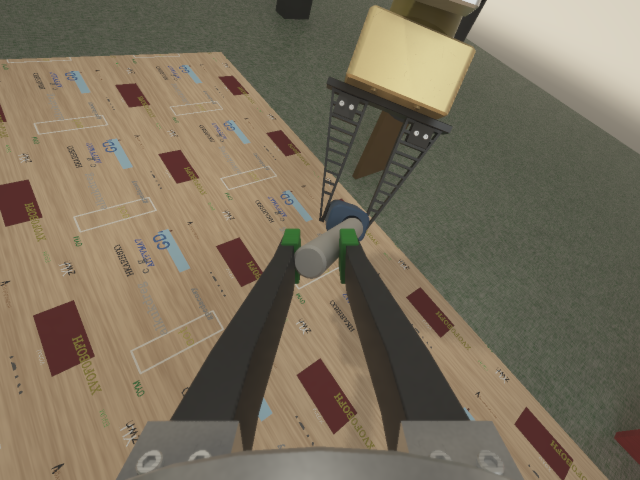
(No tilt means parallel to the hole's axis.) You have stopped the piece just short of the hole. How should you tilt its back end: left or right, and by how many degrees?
Right, 17.1°

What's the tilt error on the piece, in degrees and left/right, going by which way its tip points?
17.1° right
